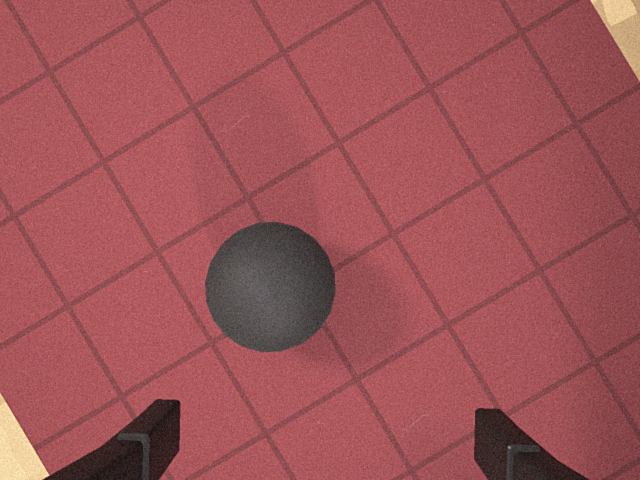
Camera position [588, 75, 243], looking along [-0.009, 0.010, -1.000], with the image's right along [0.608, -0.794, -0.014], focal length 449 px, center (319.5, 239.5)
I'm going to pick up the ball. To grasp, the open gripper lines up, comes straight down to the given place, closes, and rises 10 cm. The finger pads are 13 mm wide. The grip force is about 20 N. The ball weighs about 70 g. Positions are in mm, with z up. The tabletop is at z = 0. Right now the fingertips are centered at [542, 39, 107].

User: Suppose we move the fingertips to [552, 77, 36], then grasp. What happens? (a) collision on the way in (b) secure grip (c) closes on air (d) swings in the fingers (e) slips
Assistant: b

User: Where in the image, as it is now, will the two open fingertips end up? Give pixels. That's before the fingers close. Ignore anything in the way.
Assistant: [179, 295] and [371, 299]

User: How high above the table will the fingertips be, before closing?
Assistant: 36 mm

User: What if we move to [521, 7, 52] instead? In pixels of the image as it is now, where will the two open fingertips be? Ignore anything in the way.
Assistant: [252, 460] and [461, 466]

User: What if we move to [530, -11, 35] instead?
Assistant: [301, 449] and [494, 454]

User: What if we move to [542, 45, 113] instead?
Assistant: [158, 424] and [467, 433]
